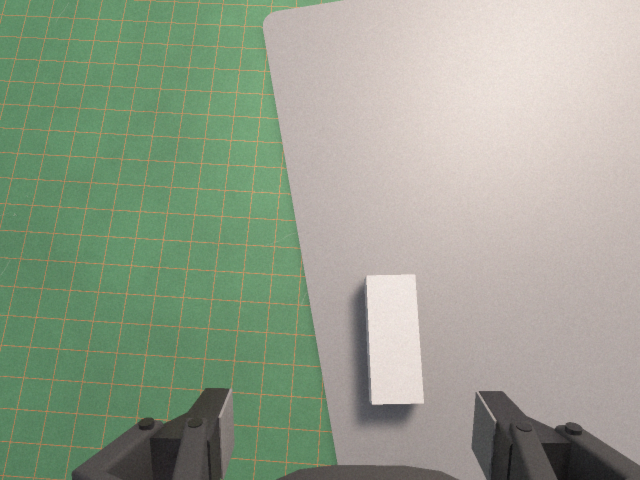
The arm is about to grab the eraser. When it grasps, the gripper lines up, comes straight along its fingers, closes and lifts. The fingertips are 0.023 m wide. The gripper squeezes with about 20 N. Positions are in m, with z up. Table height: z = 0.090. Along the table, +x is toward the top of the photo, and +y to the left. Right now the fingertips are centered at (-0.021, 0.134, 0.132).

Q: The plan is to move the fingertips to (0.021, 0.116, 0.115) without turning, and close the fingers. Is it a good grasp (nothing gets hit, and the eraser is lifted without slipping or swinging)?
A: No

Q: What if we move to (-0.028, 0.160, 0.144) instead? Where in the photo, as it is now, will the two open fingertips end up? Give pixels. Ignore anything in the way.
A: (147, 446) and (407, 449)

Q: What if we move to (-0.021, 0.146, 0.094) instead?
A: (222, 404) and (418, 406)

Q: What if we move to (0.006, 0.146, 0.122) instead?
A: (209, 343) and (428, 345)

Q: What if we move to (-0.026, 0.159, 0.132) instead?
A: (164, 432) and (405, 435)

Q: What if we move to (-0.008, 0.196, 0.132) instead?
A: (69, 381) and (302, 383)
